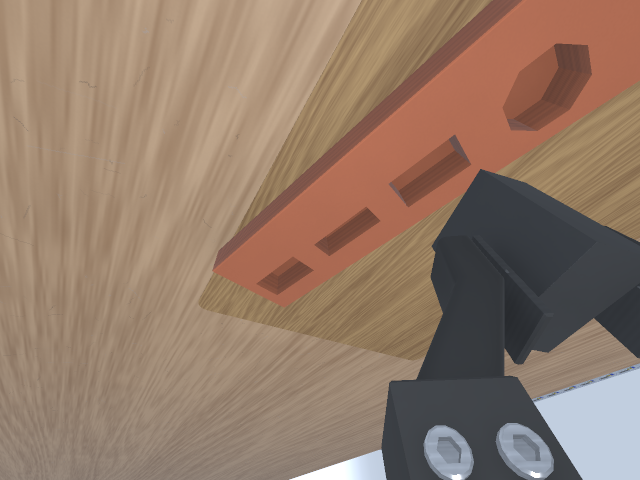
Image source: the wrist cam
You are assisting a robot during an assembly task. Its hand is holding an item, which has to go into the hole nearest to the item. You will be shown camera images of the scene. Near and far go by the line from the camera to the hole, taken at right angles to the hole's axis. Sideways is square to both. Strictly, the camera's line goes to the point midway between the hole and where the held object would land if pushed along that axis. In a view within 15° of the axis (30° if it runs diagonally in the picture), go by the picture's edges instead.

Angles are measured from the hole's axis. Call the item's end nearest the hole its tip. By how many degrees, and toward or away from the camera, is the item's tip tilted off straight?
9 degrees, away from the camera.

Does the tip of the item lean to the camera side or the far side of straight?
It leans to the far side, by 9°.

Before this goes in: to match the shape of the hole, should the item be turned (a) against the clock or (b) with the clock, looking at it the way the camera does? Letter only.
b

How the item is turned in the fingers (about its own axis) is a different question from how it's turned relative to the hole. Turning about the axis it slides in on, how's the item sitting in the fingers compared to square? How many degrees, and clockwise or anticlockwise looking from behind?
20 degrees clockwise

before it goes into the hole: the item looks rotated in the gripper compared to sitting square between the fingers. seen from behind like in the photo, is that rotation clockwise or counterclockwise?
clockwise

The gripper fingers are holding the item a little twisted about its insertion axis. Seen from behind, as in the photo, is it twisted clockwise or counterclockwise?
Clockwise

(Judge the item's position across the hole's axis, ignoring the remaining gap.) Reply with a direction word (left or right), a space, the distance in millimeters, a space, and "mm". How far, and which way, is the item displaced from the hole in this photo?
right 3 mm

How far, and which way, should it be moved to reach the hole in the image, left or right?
3 mm left
